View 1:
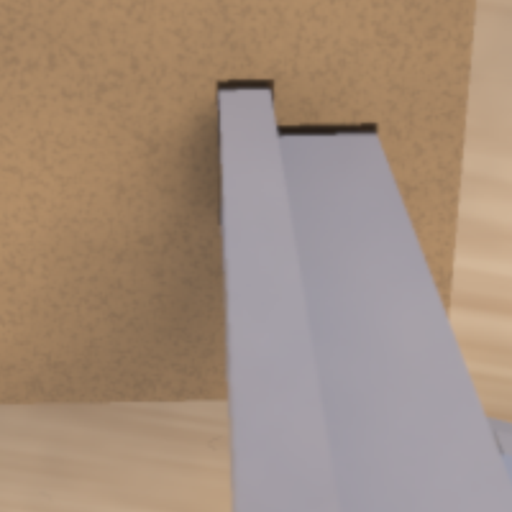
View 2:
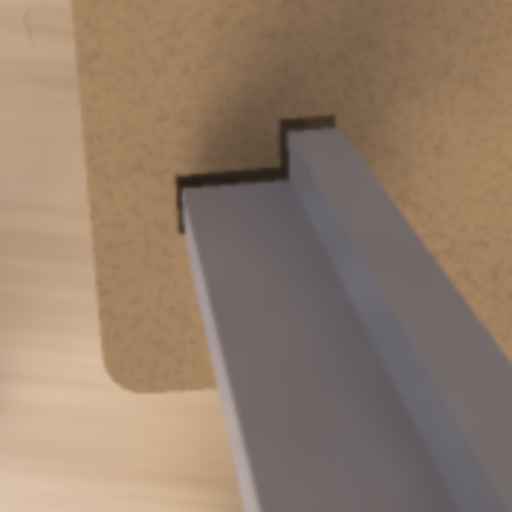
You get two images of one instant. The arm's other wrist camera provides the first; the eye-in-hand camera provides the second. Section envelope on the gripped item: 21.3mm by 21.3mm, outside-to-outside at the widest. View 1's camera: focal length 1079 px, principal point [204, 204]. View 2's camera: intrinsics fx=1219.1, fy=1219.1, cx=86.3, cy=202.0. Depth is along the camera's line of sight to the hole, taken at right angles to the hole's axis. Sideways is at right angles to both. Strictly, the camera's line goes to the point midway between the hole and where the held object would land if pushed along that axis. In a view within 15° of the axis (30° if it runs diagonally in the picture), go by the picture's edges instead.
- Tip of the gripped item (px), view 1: [297, 158]
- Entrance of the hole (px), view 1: [297, 153]
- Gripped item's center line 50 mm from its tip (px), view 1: [338, 363]
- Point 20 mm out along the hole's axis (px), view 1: [308, 217]
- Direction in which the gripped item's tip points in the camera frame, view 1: [0.00, -0.44, 0.90]
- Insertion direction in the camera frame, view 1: [0.01, -0.44, 0.90]
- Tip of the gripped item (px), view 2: [260, 206]
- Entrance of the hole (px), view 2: [256, 198]
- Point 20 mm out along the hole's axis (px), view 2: [279, 250]
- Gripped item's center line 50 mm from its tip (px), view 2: [330, 373]
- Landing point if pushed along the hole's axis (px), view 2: [258, 200]
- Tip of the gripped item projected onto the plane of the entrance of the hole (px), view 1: [296, 151]
